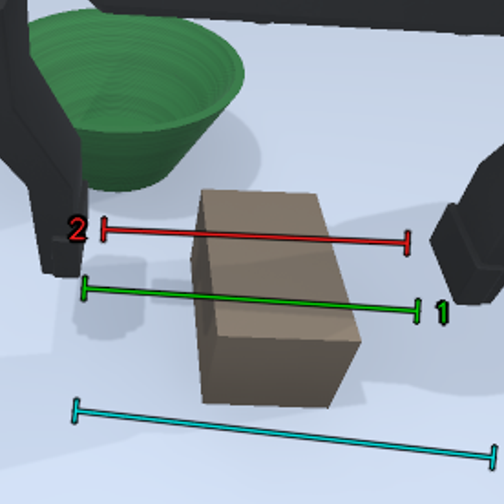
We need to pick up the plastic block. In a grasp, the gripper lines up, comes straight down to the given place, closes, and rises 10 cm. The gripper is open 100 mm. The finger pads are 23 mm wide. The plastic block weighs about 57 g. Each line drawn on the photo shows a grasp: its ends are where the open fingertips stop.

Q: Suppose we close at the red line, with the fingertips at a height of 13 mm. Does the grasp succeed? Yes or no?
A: Yes
